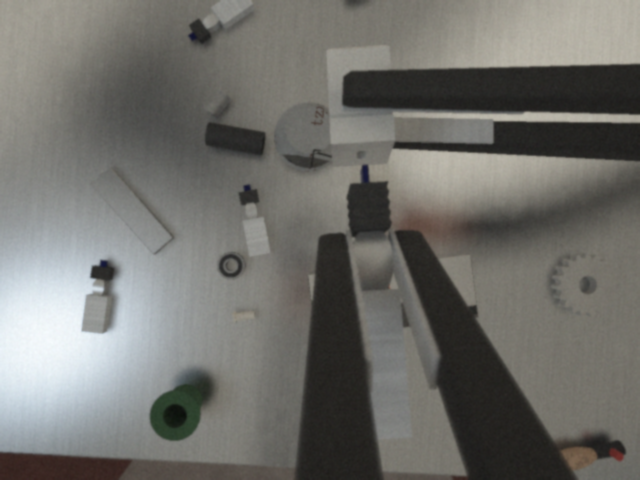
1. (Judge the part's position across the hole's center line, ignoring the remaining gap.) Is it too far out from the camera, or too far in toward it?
Too far in toward the camera, 9.0 mm.
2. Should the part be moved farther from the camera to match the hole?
Yes
